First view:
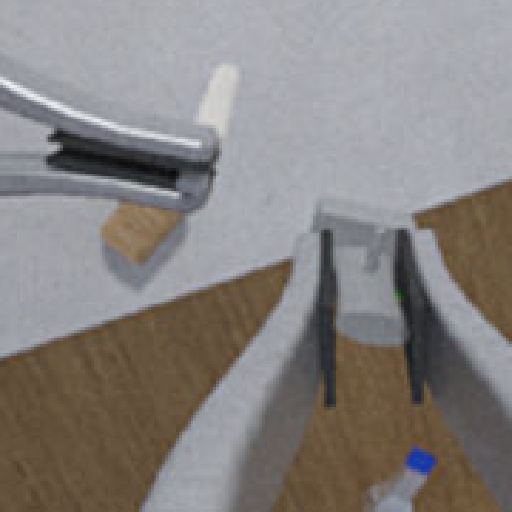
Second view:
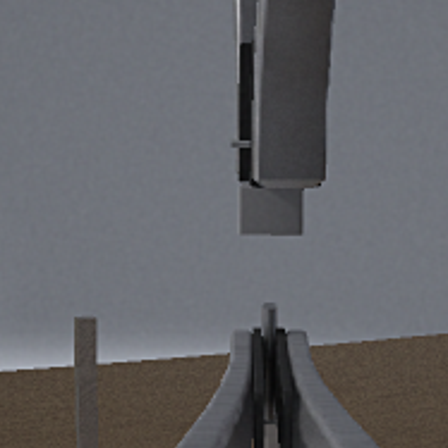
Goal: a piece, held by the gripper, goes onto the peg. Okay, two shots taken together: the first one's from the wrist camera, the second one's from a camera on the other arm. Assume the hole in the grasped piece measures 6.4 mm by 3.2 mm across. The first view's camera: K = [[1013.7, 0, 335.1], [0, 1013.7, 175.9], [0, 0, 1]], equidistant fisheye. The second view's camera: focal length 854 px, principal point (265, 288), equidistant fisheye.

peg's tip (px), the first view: (191, 188)
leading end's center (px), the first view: (357, 241)
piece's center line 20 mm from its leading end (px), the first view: (365, 282)
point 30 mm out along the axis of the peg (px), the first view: (174, 242)
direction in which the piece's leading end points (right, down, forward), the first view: [-0.04, -0.28, 0.96]
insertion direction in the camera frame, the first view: [-0.04, -0.28, 0.96]
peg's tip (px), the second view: (269, 305)
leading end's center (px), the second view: (271, 231)
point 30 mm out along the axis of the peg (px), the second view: (272, 154)
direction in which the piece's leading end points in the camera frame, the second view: [-0.01, 0.98, 0.17]
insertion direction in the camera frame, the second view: [-0.01, 0.98, 0.17]
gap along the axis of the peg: 11.5 mm
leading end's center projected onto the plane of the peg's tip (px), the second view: (270, 279)
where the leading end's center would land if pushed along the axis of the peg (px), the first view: (353, 220)

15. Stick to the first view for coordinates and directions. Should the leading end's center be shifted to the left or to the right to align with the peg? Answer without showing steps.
left

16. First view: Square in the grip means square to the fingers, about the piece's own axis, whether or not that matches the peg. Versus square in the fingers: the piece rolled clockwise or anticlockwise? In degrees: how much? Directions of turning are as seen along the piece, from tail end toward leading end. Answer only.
16 degrees clockwise

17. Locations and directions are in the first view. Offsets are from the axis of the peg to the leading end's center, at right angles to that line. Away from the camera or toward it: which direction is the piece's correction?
Toward the camera.

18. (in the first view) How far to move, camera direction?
5.0 mm toward the camera.
